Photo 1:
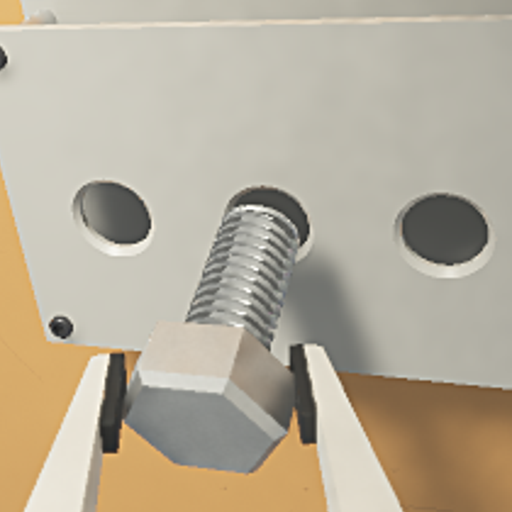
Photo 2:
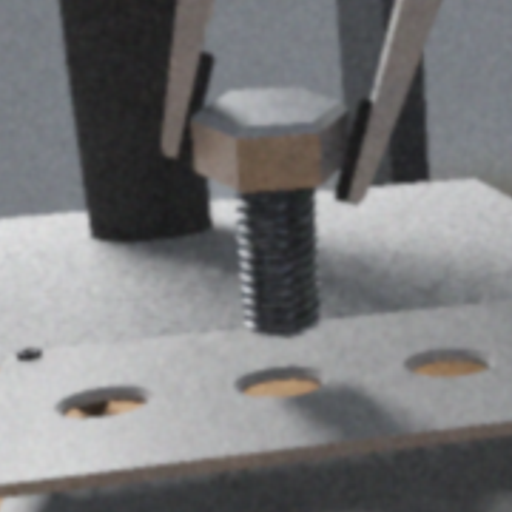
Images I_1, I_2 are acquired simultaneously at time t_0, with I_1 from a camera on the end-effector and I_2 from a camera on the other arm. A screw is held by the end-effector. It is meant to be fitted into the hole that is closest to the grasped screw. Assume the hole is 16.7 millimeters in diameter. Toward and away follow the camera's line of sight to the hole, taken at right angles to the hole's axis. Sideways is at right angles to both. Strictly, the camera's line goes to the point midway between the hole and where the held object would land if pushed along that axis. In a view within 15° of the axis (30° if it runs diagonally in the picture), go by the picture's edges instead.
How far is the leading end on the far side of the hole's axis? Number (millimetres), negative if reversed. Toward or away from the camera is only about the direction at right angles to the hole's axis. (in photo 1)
-5.6
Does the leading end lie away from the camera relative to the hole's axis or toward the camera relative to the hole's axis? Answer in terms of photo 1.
toward
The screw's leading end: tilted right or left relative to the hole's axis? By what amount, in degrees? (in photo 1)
7° left
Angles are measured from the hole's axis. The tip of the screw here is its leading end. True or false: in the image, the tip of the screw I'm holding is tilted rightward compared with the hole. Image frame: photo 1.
False
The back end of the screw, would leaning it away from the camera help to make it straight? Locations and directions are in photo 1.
No
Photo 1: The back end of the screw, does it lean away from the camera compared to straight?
Yes
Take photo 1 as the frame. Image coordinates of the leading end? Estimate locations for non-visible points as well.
(260, 233)
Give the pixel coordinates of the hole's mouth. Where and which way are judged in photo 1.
(268, 227)
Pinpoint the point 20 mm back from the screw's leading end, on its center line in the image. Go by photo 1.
(234, 313)
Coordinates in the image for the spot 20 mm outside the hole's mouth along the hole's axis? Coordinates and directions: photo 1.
(240, 282)
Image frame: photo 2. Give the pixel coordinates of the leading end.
(282, 321)
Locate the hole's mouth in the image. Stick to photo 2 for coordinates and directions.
(280, 381)
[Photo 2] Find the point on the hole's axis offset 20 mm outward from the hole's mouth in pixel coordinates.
(271, 284)
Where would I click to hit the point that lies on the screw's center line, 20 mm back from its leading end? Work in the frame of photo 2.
(277, 230)
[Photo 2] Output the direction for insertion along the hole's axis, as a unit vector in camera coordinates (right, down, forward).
[0.06, 0.95, 0.31]
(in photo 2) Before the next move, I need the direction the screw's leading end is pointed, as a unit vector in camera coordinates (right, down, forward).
[0.01, 0.86, 0.52]
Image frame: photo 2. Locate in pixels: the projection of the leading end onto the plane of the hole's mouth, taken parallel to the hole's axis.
(287, 372)
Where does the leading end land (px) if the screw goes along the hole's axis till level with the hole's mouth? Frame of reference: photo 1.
(274, 205)
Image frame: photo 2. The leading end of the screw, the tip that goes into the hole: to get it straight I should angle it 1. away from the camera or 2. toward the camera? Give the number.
2
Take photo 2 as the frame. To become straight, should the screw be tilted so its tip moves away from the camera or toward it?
It should be tilted so its tip moves toward the camera.
